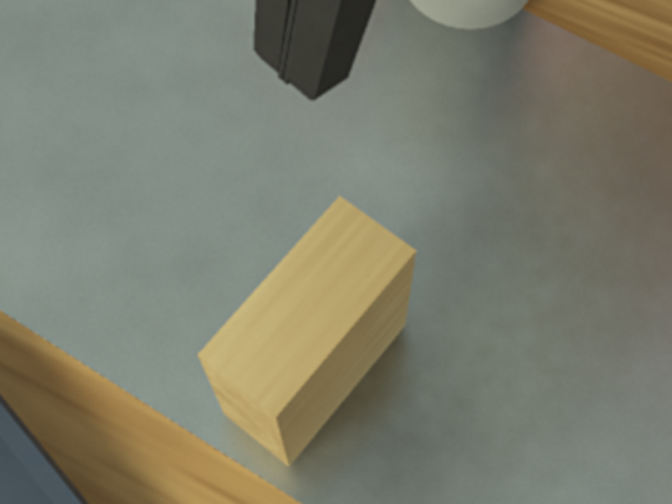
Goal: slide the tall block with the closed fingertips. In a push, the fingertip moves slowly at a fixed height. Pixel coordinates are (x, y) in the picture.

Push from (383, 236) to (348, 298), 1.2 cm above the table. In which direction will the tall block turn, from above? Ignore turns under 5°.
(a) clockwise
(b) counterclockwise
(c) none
c
